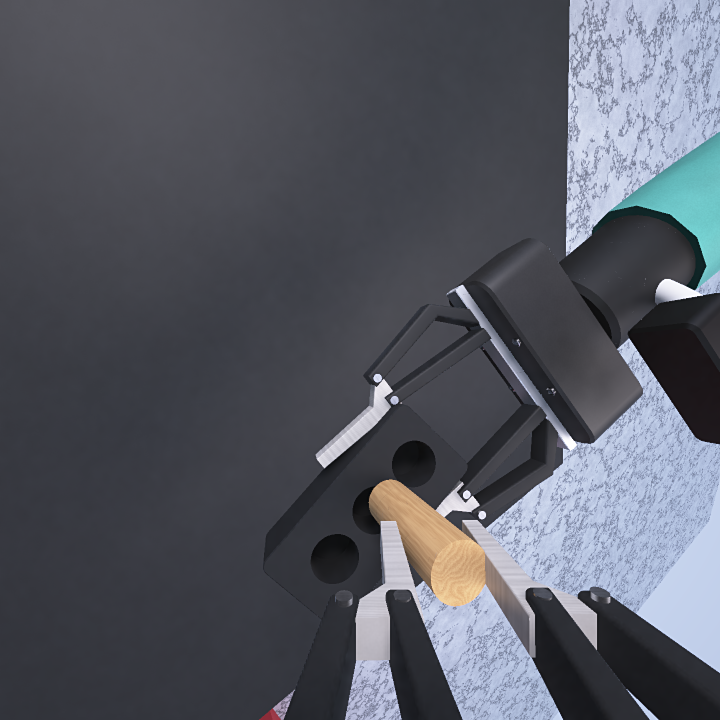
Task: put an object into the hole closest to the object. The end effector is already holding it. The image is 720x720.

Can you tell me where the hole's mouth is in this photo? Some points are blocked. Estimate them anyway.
(375, 510)
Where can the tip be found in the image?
(389, 501)
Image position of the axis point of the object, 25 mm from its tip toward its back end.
(410, 522)
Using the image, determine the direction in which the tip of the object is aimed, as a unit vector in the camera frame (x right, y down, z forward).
[-0.27, 0.01, 0.96]
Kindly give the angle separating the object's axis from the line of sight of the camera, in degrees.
29
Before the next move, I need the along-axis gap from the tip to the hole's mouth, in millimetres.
3.8
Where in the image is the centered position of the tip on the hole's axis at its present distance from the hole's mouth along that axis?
(377, 512)
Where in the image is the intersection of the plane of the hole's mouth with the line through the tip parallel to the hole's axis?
(386, 498)
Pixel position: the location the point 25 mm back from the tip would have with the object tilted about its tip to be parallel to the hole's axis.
(406, 521)
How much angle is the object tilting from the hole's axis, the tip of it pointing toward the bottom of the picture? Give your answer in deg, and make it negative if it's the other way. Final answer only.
-1
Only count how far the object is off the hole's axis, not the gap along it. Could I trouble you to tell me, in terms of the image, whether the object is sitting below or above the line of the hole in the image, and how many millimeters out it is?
Above, 5.3 mm
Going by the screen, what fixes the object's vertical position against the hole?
Bring it lower
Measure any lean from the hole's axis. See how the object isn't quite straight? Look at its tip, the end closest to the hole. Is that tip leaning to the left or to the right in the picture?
Left
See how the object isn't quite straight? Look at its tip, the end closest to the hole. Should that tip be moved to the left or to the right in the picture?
Right
